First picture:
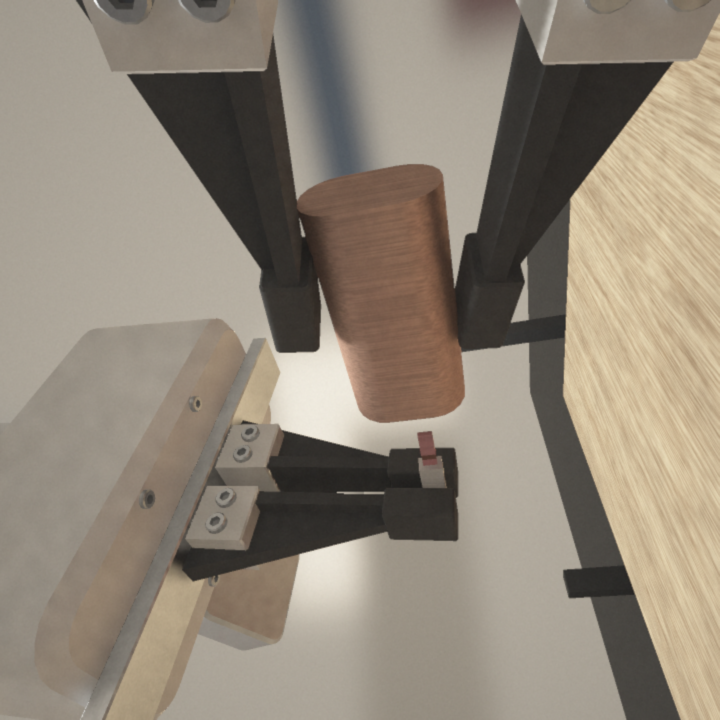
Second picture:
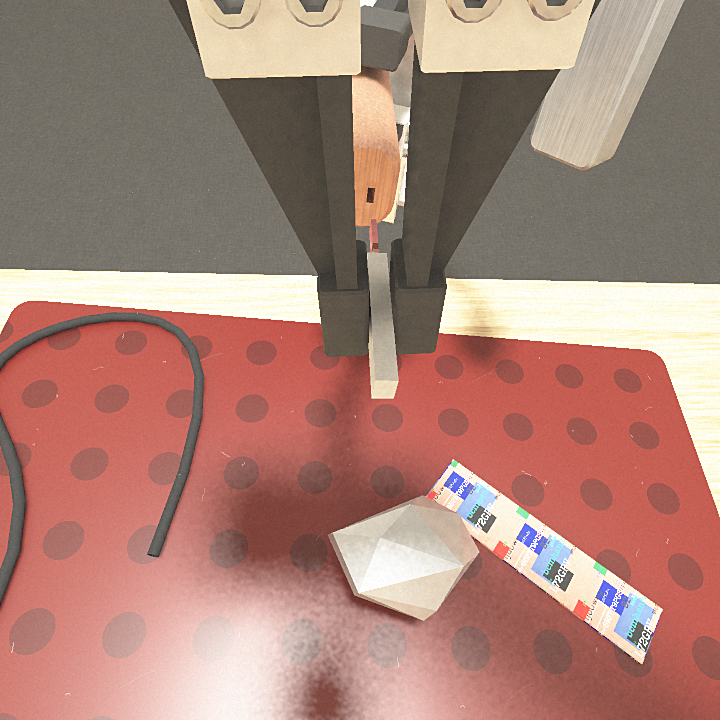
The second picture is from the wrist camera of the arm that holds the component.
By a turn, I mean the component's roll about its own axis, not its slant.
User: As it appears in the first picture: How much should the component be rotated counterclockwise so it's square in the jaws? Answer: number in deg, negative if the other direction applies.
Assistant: -6
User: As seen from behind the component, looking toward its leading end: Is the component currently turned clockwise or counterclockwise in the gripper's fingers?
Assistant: Clockwise
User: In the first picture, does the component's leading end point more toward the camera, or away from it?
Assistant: Toward
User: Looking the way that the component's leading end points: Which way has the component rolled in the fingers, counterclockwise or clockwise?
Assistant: Clockwise
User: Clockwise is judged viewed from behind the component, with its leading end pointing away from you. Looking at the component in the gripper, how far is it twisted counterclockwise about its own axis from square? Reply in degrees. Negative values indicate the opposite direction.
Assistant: -6
